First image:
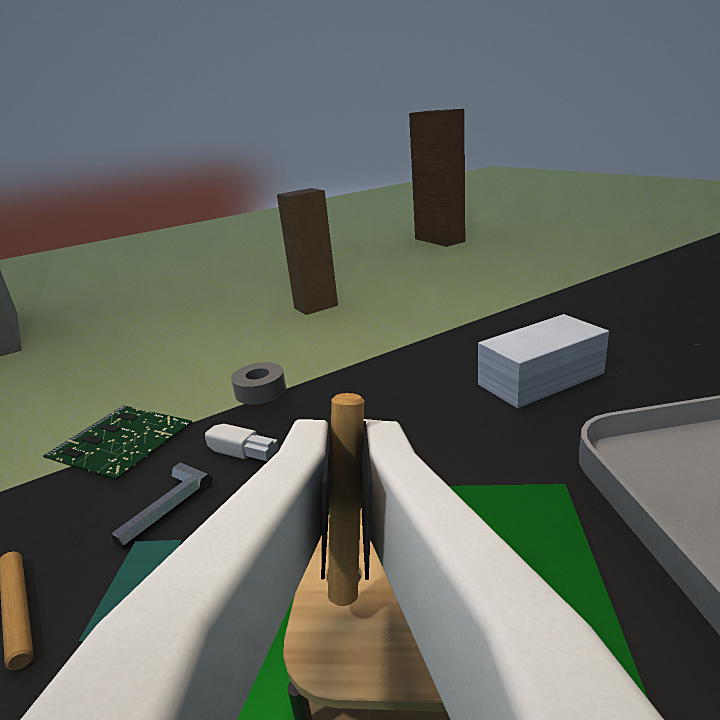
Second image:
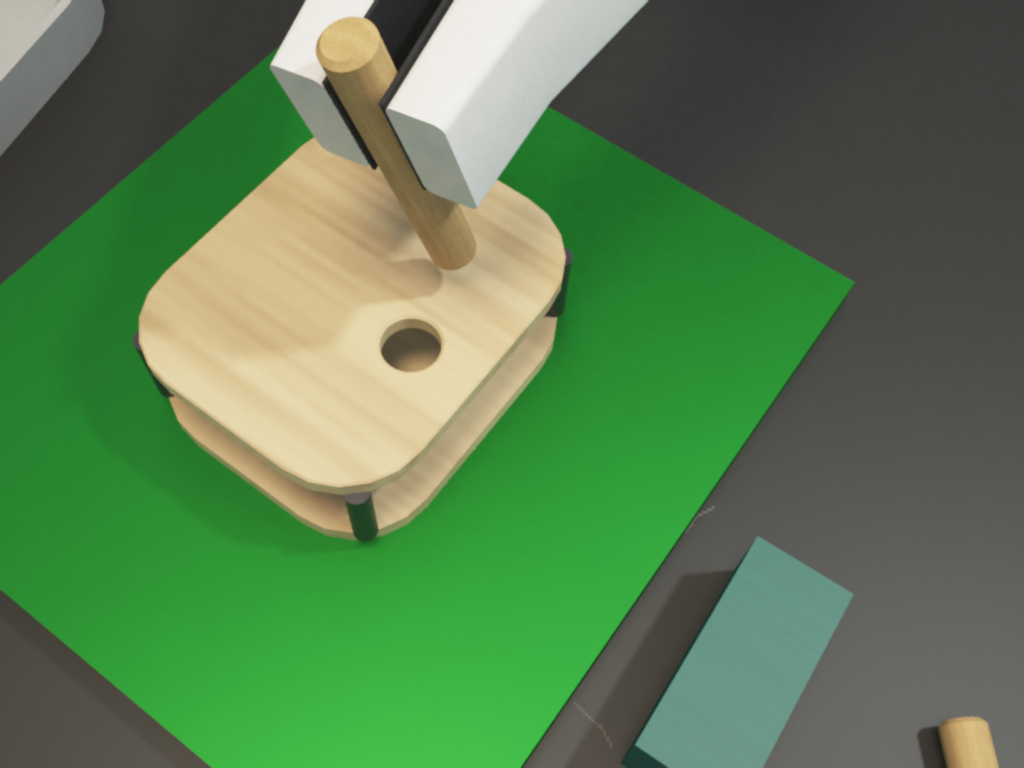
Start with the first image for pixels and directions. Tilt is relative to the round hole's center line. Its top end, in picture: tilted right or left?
right

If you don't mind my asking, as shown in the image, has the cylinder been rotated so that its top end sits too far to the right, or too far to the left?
Its top end sits 9° too far to the right.

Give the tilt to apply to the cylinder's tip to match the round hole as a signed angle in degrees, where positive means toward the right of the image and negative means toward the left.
+9°

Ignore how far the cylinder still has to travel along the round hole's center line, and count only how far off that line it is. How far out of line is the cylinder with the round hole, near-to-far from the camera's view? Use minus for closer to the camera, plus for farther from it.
-17.0 mm

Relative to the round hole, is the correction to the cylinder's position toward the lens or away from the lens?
Away from the lens

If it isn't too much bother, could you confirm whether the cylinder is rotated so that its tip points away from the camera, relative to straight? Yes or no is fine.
No

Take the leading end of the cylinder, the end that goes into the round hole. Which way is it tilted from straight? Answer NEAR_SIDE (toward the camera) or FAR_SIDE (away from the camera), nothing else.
NEAR_SIDE
